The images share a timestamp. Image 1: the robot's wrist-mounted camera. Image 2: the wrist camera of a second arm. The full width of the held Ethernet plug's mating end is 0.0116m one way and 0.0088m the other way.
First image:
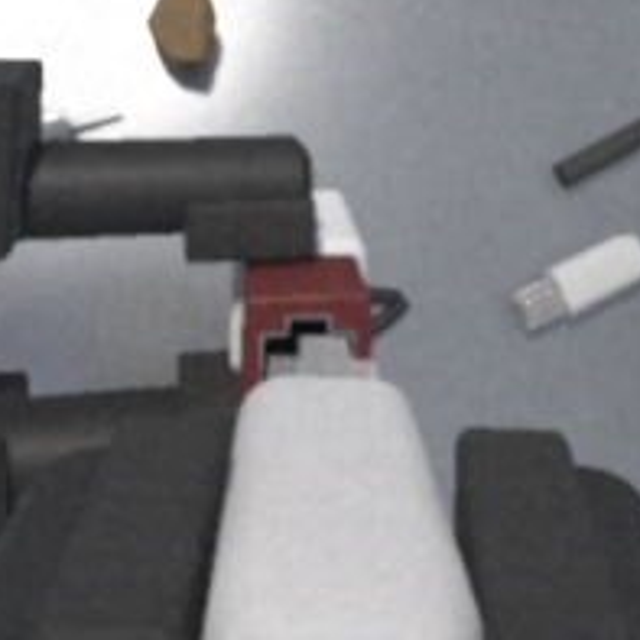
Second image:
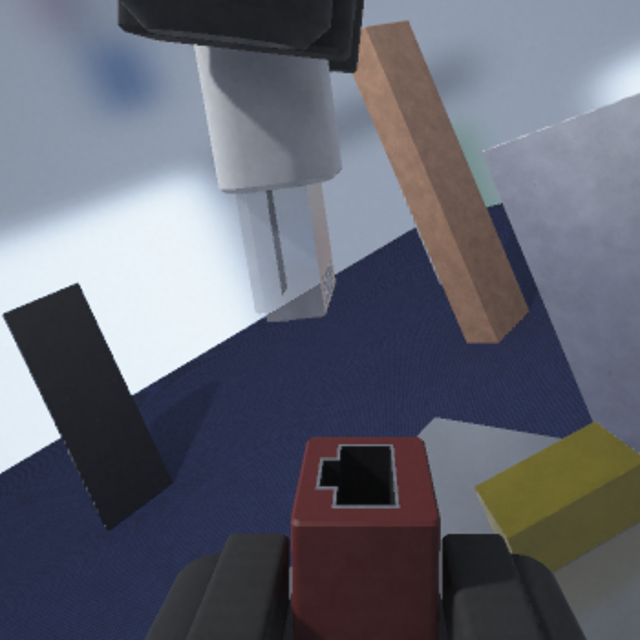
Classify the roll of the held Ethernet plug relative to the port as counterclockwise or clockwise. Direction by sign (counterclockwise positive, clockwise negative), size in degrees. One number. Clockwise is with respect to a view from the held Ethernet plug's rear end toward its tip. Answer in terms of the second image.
-2

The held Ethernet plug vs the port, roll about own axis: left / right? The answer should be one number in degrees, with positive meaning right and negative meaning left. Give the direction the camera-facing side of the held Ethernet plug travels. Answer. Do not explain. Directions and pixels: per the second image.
-2

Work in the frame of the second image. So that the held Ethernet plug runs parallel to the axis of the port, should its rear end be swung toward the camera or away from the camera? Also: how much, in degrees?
Away, 3°

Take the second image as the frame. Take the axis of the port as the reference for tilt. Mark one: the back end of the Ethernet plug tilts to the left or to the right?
left

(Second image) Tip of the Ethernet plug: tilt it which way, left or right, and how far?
8° to the left
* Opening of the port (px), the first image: (307, 362)
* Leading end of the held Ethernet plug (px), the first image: (320, 390)
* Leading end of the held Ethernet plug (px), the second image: (304, 301)
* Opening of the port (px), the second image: (365, 473)
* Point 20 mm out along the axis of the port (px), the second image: (365, 319)
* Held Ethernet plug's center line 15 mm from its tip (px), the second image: (286, 181)
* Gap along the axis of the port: 22.4 mm
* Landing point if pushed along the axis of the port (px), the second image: (306, 475)
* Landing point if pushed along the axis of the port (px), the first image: (305, 304)
